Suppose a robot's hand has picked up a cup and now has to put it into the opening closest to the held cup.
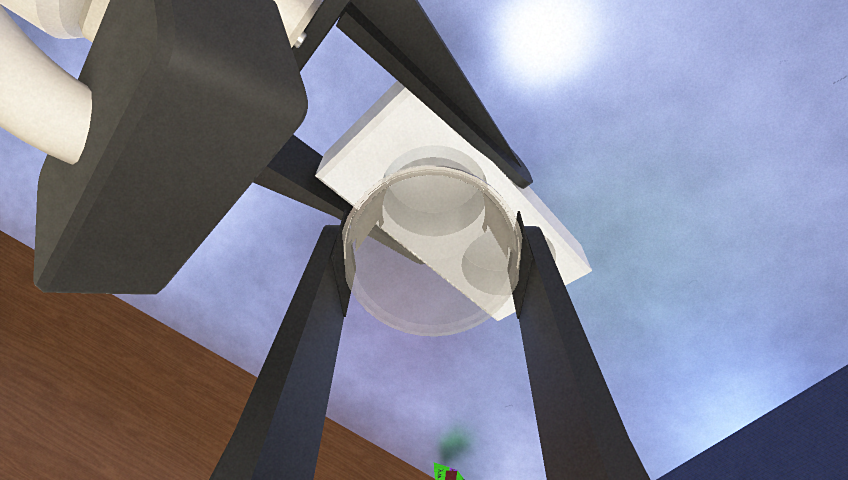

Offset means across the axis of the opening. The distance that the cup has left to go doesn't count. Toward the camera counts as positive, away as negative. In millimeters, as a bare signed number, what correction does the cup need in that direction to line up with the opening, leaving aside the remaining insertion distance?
-2.9

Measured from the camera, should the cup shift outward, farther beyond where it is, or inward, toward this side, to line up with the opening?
Outward

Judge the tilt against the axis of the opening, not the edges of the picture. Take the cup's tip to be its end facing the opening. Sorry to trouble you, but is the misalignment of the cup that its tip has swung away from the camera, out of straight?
Yes
